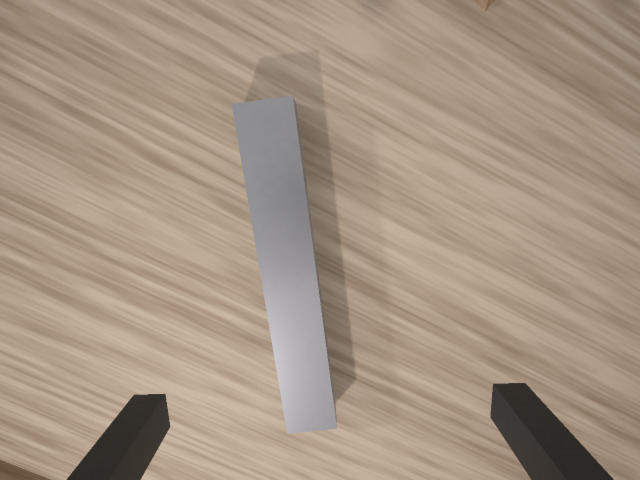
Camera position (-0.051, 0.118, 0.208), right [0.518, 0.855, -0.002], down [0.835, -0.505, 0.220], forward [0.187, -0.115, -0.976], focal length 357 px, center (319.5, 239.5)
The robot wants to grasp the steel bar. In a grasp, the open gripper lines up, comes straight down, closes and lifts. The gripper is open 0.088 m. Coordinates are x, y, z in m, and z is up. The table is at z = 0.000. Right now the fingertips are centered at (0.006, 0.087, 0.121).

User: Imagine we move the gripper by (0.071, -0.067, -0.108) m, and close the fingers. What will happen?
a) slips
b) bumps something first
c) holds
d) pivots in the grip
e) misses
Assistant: d
